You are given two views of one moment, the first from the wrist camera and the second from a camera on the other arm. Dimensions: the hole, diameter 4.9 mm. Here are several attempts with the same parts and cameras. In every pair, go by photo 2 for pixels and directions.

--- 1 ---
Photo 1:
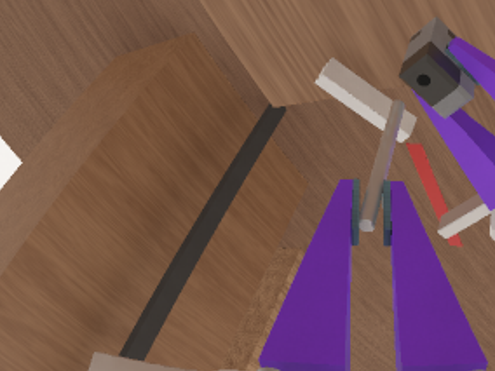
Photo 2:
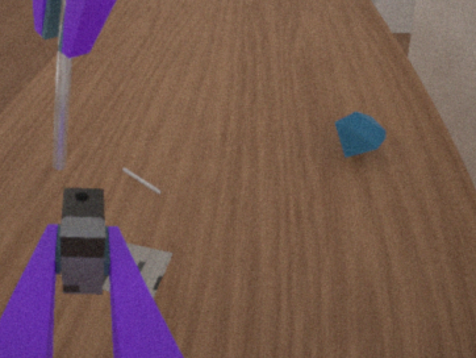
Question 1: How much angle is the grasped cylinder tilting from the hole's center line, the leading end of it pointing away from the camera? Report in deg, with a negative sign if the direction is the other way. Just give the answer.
-1
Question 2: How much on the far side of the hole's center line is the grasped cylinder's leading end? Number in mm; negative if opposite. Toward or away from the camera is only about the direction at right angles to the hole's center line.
+3
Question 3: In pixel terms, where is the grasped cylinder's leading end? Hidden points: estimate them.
[59, 166]

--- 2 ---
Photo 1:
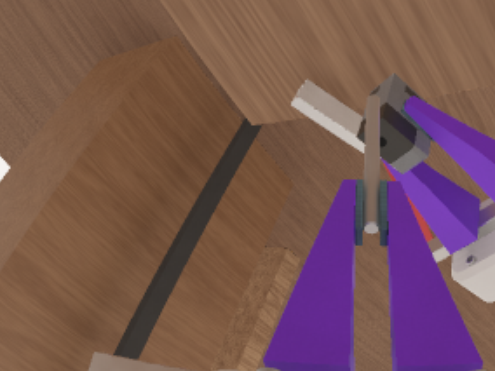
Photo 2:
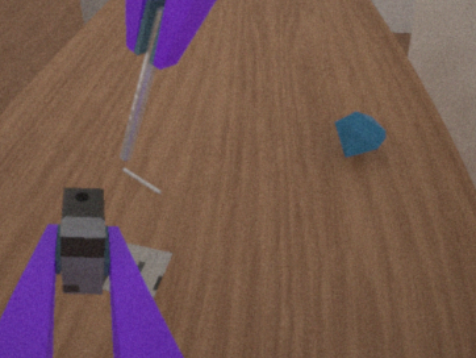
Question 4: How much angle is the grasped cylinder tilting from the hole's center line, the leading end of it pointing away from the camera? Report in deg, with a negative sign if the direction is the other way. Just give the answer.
+6
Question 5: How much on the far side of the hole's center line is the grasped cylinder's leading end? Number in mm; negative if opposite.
+17
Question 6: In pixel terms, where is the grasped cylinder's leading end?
[125, 157]

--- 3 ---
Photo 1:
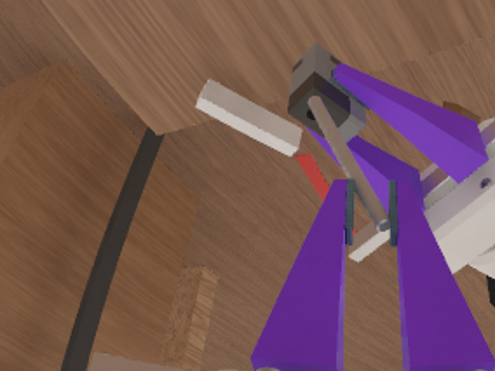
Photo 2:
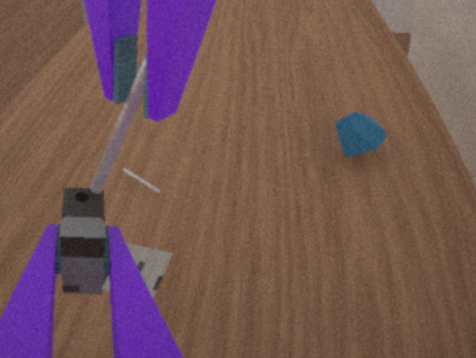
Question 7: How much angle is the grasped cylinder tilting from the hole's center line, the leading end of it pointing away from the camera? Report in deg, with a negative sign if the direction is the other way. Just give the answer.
+15
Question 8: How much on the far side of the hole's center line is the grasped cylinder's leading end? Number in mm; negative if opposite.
+4
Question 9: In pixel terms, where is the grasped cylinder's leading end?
[96, 188]

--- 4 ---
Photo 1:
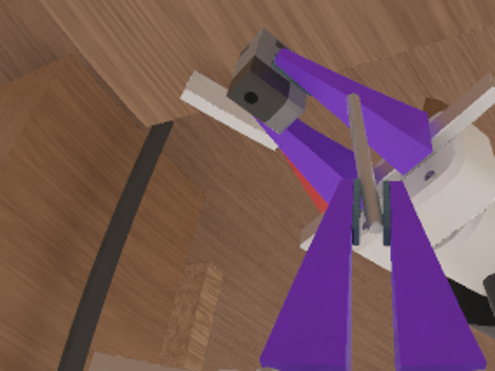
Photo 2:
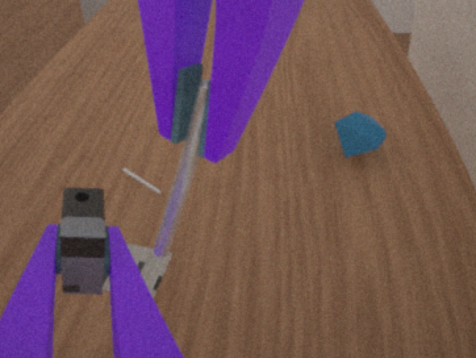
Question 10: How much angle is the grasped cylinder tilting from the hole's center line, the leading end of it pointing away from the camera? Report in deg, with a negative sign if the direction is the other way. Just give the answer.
+4
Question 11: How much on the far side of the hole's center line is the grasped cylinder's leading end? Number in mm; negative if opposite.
-22
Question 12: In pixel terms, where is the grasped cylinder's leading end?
[160, 252]

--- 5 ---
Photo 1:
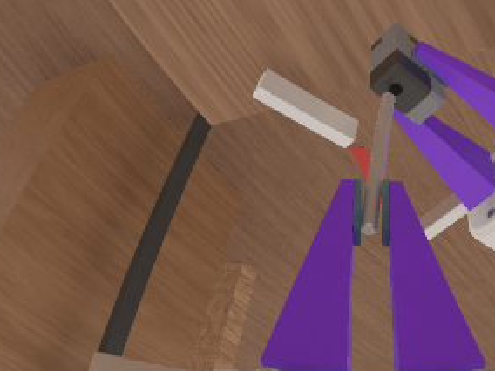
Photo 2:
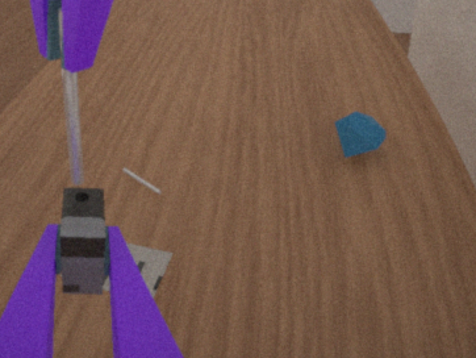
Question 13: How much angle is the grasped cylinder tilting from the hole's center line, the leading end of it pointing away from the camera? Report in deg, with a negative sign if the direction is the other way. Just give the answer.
-3
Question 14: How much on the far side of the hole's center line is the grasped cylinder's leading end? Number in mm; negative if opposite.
+2
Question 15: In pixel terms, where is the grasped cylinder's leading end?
[77, 181]

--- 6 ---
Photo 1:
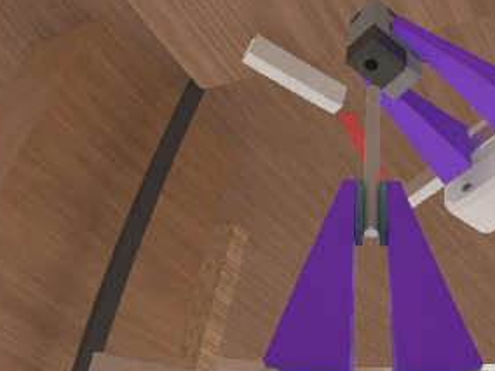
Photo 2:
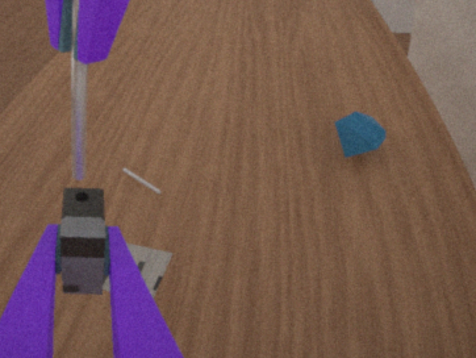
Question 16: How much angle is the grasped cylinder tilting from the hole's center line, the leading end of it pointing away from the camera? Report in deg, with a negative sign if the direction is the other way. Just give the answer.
+1
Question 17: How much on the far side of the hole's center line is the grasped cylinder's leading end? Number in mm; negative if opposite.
-2
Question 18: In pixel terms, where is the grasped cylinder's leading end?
[79, 176]
